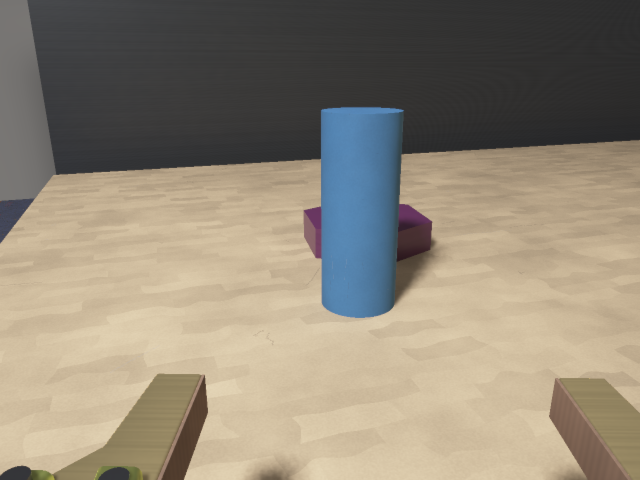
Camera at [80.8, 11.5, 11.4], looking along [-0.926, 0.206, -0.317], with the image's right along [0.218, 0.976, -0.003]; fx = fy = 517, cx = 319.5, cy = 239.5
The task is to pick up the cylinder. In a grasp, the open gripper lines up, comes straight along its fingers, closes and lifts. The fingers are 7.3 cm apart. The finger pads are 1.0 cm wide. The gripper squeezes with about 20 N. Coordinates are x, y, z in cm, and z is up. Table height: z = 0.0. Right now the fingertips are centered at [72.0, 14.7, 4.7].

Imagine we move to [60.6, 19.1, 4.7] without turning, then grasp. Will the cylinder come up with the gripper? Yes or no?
No

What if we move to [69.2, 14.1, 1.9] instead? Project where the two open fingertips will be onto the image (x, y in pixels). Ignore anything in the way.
[189, 423] and [453, 427]

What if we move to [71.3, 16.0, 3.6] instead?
[263, 410] and [575, 414]
